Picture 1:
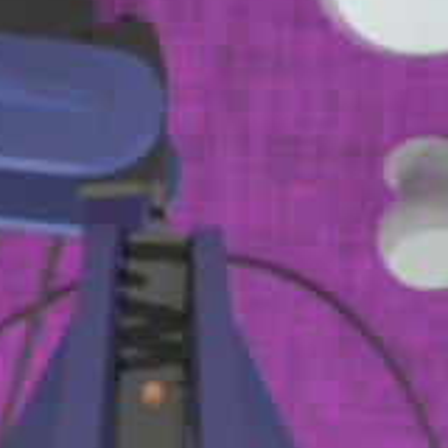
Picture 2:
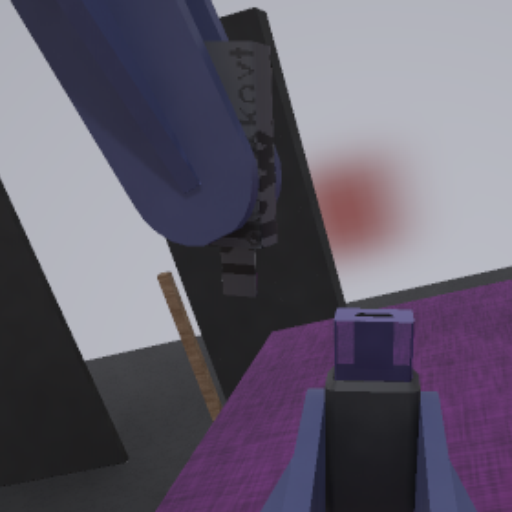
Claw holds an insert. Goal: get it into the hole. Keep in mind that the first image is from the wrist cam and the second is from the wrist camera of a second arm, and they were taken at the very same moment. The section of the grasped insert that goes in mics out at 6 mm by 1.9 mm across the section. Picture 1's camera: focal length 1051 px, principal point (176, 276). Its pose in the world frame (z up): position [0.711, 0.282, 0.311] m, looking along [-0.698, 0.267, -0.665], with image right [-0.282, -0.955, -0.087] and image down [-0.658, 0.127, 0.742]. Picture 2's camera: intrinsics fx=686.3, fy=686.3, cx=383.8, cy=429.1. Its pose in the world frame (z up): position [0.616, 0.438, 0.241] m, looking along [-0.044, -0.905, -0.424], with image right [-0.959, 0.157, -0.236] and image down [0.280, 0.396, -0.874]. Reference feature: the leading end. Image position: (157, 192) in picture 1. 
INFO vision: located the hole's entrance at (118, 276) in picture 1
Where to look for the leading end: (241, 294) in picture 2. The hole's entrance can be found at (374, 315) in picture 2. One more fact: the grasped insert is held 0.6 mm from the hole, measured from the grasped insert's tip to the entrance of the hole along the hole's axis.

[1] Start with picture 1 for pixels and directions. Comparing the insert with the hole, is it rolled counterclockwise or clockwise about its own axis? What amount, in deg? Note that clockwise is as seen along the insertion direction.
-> Clockwise, 13°
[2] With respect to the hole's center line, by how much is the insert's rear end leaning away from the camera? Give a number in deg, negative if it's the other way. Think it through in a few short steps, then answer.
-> Leading end at (157, 192)
30 mm back along its center line: (149, 425)
If it were straight, that would be at (152, 425)
The difference has a component of 0.3 px away from the camera
At about 2.99 px/mm, that's 0.3 / 2.99 = 0.1 mm
Its rear end leans asin(0.1 / 30) = 0° that way
Answer: 0
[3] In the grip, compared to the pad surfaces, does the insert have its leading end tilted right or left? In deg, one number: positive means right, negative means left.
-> 1
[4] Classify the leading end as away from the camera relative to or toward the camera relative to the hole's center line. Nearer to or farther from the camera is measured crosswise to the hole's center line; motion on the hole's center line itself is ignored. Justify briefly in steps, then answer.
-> Picture 1: leading end at (157, 192), hole at (118, 276)
Picture 2: leading end at (241, 294), hole at (374, 315)
Let g be the gap along the axis, d the offset away from picture 1's camera, and s the offset to the right in picture 1
s ≈ 4.8 mm
In picture 1 it looks -10.5 mm out along the axis: 0.89 g + 0.45 d - 0.01 s = -10.5
In picture 2 it looks -22.8 mm across the axis (right is positive): 0.98 d + 0.2 s = -22.8
Solving: g = 0.5 mm, d = -24.2 mm
Answer: Toward
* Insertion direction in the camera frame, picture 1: [0.01, -0.89, 0.46]
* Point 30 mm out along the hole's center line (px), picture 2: (378, 108)
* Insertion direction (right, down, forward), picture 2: [-0.03, 0.92, 0.40]
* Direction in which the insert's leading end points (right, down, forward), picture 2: [-0.03, 0.91, 0.41]
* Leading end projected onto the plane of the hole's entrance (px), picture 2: (242, 298)
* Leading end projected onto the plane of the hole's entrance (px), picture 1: (157, 188)
